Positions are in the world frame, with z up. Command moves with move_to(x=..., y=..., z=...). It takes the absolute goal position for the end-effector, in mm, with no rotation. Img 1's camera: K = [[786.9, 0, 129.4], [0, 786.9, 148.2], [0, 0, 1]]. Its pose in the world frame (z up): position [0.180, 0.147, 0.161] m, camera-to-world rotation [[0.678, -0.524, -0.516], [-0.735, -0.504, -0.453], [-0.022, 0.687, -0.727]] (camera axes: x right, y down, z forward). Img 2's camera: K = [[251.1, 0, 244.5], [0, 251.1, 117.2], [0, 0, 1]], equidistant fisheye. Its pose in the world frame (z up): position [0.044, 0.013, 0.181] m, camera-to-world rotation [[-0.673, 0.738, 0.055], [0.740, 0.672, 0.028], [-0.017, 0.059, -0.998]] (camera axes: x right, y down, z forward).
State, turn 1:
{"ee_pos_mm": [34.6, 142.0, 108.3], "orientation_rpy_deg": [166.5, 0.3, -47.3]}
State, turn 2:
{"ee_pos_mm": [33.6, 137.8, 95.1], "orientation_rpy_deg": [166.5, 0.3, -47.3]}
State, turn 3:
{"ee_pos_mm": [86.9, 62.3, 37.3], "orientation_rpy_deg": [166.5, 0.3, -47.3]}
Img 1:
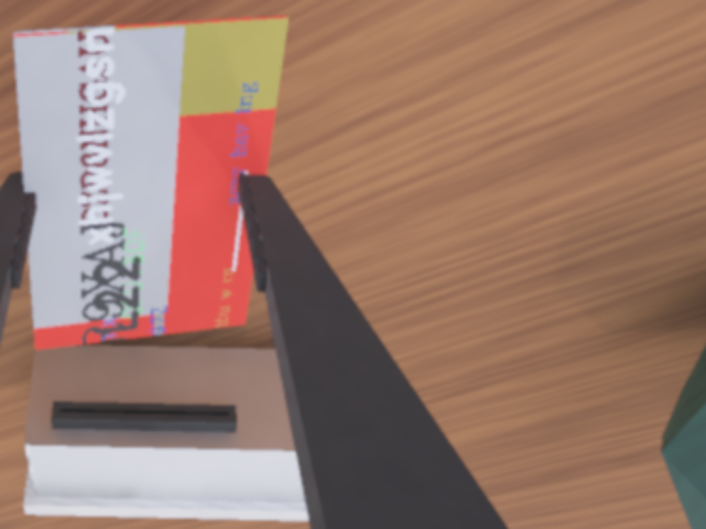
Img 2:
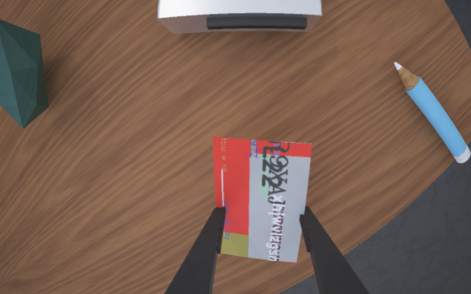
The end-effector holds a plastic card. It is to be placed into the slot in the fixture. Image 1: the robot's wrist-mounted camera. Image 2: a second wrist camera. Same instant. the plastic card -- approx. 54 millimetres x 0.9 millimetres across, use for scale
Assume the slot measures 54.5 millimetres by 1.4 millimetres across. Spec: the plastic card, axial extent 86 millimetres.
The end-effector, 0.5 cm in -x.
move_to(x=81.9, y=62.3, z=37.3)
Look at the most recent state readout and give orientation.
[166.5, 0.3, -47.3]
